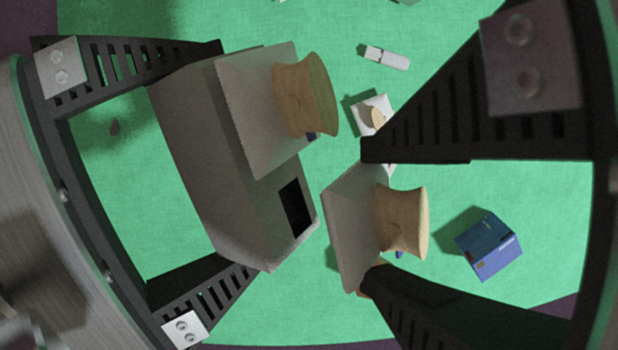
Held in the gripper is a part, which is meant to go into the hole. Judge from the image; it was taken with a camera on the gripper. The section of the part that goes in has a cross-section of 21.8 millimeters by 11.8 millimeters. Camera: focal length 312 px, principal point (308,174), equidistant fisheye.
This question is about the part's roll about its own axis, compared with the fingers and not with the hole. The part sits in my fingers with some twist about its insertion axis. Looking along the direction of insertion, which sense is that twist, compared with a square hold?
Counterclockwise
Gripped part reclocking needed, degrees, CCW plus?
-22°
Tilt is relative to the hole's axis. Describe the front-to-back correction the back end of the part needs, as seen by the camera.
Leaning toward the camera
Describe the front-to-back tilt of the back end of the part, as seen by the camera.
Leaning away from the camera
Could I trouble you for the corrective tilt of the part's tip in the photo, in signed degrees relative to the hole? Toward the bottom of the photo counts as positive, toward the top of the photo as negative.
+2°
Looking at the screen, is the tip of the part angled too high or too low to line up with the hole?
Too high
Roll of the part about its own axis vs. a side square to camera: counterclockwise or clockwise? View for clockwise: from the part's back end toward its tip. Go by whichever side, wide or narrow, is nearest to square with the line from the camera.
Counterclockwise
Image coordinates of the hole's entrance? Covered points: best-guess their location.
(296,208)
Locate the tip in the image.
(333,212)
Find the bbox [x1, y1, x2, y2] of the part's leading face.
[319, 179, 345, 244]
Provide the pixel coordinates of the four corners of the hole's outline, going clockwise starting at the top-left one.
(277,191), (297,176), (312,223), (295,240)
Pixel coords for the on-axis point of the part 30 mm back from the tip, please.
(413,224)
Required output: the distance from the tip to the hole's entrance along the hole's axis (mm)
17.6 mm
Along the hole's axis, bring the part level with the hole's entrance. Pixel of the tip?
(296,208)
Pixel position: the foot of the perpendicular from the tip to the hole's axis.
(333,212)
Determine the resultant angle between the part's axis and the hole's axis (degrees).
3°
